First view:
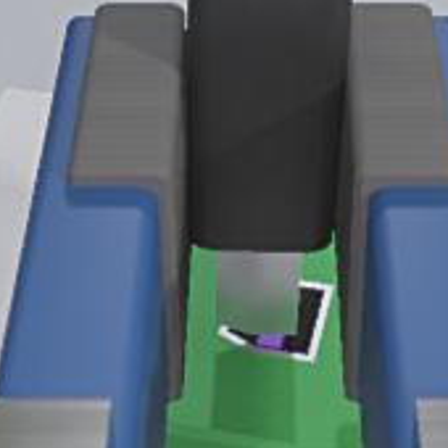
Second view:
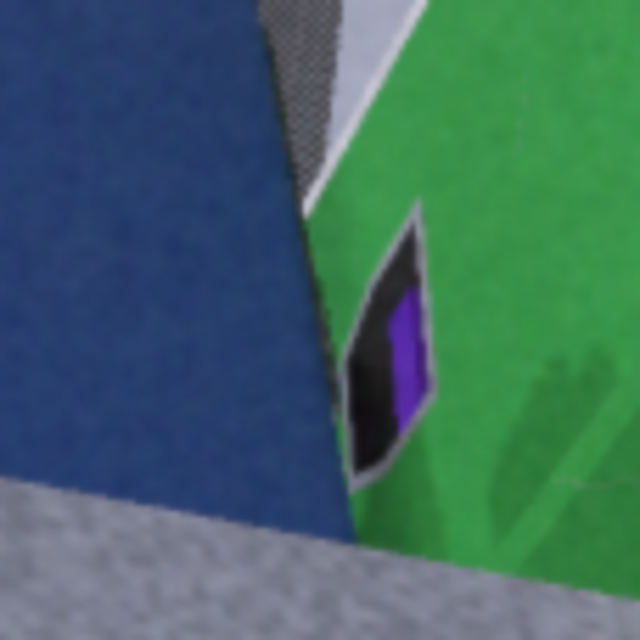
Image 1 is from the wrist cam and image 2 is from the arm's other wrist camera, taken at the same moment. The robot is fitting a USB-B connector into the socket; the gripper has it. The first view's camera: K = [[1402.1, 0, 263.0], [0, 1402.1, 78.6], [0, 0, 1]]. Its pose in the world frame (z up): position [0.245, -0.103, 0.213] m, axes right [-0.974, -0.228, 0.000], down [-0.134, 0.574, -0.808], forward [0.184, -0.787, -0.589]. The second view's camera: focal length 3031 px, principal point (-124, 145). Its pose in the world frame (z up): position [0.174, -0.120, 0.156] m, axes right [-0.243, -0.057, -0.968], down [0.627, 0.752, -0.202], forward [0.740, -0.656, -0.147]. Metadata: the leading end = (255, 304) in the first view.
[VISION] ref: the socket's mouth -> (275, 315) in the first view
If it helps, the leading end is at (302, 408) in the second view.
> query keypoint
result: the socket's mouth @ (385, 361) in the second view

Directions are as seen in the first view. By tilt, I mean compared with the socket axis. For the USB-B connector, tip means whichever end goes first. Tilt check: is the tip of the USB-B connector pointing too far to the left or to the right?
left
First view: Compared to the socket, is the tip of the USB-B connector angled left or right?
Left.
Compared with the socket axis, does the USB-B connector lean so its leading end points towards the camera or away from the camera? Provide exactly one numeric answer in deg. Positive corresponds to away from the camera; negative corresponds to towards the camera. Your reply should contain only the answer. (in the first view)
-1
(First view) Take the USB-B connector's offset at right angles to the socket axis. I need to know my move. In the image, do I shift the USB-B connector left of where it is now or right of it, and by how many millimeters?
Right of it, 1.8 mm
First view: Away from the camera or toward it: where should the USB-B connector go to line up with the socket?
Away from it
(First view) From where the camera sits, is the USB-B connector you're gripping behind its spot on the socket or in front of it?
In front
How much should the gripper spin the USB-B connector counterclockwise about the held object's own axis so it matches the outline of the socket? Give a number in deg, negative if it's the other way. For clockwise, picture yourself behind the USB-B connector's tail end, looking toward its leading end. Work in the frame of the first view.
-13
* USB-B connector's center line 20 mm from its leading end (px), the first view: (263, 132)
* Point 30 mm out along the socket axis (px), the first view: (277, 55)
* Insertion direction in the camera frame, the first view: [0.00, 0.81, 0.59]
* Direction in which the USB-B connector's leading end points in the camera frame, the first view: [-0.03, 0.82, 0.58]
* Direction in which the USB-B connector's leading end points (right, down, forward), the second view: [0.96, 0.24, 0.15]
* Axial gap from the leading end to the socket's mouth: 3.1 mm
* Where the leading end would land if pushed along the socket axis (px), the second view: (375, 422)
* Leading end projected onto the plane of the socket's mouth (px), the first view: (255, 328)
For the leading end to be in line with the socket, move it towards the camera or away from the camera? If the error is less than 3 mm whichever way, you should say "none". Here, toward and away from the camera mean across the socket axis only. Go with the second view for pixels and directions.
none
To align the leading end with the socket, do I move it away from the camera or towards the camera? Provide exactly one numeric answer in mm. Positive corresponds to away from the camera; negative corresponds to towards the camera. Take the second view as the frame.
0.2
